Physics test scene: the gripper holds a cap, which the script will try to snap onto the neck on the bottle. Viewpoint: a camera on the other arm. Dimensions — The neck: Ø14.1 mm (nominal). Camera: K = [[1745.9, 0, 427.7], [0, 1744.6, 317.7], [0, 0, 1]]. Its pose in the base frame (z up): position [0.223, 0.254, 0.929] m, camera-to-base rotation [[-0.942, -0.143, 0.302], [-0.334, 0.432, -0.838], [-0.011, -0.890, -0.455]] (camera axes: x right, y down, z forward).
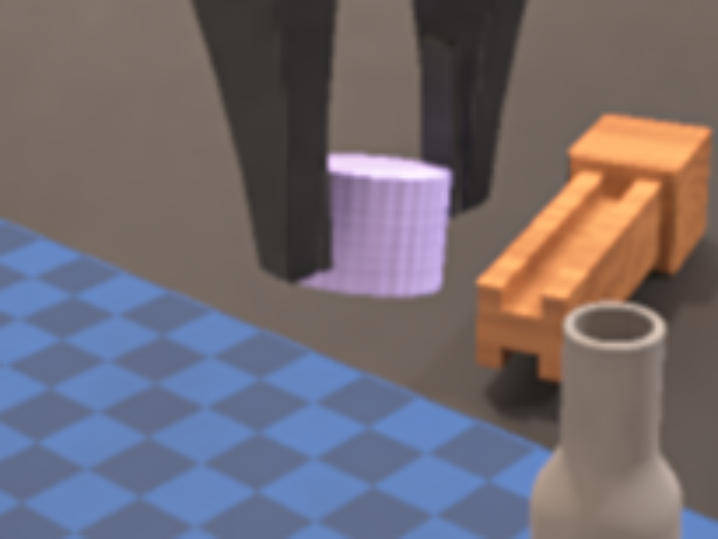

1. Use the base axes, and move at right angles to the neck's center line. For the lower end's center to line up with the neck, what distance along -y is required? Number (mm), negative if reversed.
16.1
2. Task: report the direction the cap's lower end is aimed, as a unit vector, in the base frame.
[0.01, 0.28, -0.96]
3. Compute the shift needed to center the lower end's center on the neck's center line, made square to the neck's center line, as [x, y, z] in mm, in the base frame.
[-31.1, -16.1, 0.0]
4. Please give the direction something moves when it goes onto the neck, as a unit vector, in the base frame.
[0.00, 0.00, -1.00]
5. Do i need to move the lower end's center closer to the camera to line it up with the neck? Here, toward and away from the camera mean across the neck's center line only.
no
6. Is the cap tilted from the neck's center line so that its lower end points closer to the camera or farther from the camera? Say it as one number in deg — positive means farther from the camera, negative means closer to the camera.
-15
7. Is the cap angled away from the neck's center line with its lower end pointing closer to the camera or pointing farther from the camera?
closer
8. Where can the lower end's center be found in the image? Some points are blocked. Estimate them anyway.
(363, 279)
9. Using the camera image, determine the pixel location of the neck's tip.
(614, 324)
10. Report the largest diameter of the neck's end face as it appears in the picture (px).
101 px
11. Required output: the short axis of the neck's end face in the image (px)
46 px
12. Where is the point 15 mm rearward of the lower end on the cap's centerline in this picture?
(372, 170)
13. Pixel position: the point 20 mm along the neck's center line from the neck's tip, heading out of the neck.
(619, 193)
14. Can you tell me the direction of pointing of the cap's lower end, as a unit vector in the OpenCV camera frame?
[-0.09, 0.97, 0.21]
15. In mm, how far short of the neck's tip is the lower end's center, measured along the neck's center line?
9.6 mm
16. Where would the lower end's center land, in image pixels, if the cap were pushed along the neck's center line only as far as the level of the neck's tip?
(365, 342)
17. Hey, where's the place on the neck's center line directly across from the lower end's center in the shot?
(616, 262)
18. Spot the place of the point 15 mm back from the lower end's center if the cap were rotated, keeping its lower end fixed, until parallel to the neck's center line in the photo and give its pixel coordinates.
(360, 177)
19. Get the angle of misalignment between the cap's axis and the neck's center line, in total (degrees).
16°
